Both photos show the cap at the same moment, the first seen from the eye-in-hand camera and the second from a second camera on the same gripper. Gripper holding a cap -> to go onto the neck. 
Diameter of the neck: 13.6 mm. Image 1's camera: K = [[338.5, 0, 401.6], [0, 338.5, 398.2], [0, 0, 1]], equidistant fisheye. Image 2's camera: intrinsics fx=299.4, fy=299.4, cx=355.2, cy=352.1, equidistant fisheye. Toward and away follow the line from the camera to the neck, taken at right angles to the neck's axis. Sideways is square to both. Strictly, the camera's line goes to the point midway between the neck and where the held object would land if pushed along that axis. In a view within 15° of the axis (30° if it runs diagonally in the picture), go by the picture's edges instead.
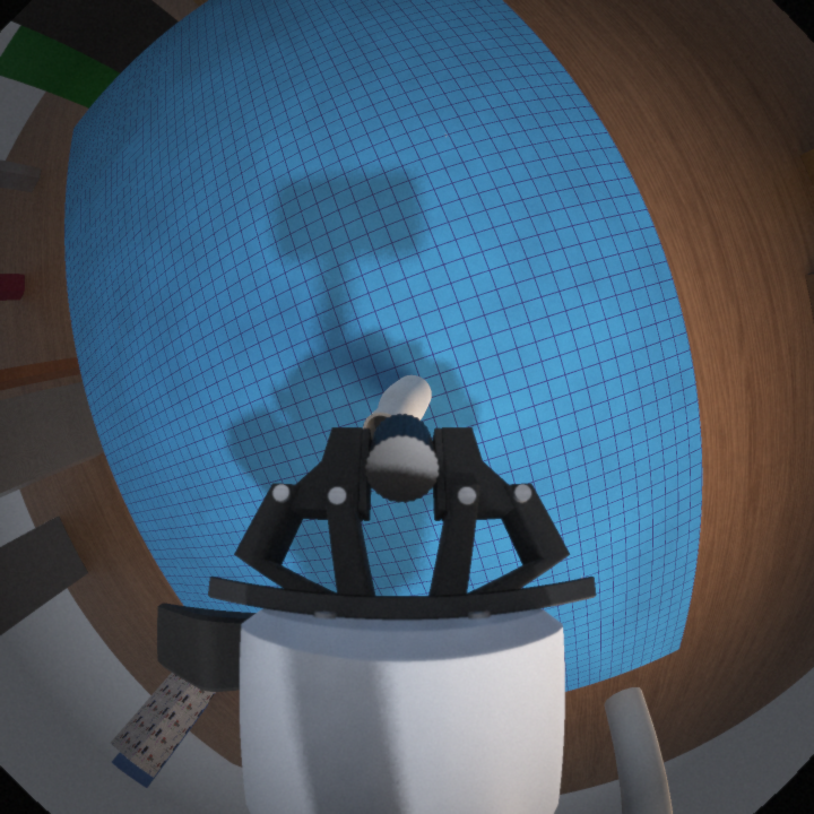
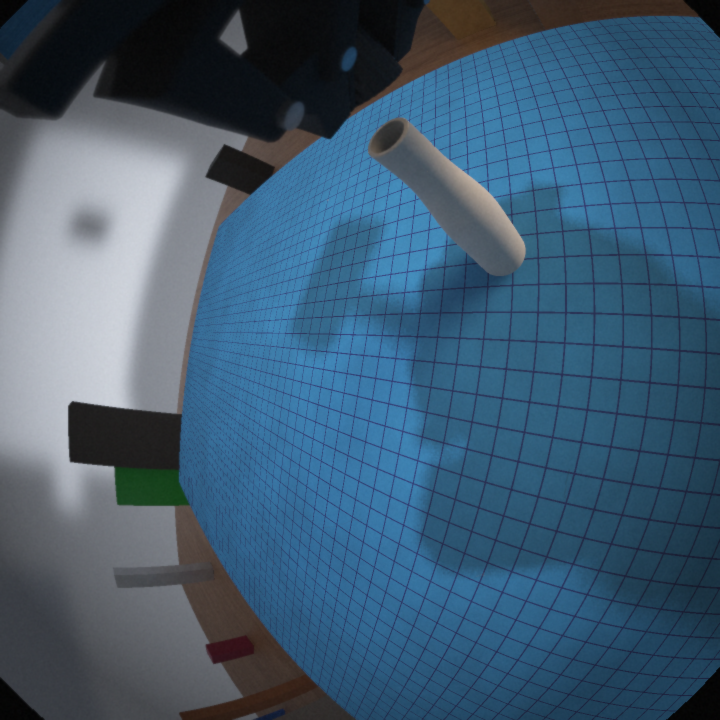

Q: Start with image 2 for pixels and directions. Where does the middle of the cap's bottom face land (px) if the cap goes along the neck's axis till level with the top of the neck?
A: [399, 111]
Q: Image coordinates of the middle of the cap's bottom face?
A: [371, 87]
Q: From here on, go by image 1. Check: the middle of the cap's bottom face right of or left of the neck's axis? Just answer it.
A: right
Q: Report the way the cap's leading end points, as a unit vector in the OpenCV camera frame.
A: [0.00, -0.19, 0.98]
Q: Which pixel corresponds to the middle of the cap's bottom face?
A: [402, 441]
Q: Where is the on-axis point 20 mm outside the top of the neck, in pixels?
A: [365, 449]
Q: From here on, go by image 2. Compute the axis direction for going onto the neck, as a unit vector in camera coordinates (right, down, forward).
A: [0.72, 0.15, 0.68]
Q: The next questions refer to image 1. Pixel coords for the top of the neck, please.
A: [381, 431]
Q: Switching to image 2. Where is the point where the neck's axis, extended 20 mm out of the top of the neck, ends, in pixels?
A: [324, 90]
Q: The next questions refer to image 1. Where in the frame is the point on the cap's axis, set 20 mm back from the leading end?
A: [402, 466]
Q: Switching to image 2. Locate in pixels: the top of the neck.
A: [386, 136]
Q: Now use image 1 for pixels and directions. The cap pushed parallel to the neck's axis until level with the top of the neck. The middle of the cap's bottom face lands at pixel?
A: [407, 432]
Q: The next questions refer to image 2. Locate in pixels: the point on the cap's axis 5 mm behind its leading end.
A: [357, 73]
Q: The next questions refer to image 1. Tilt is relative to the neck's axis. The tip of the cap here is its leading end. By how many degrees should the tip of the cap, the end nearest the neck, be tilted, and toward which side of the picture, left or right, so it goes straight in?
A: 10° to the right
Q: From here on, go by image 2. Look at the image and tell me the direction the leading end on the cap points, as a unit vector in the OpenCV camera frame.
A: [0.64, 0.30, 0.70]
